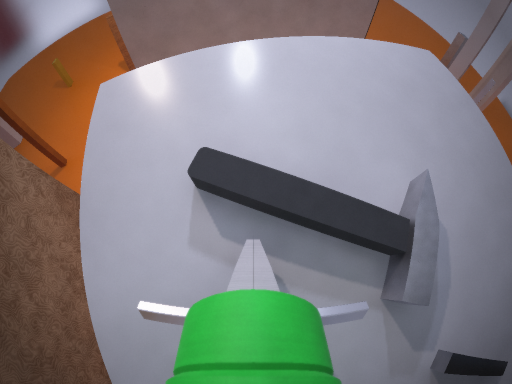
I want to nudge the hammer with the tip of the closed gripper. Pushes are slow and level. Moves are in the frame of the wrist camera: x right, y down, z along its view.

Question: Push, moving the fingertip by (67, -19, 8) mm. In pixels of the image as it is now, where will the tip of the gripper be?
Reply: (339, 216)

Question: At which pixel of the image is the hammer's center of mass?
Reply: (406, 243)

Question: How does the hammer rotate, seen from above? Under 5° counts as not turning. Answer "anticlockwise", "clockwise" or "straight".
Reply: clockwise
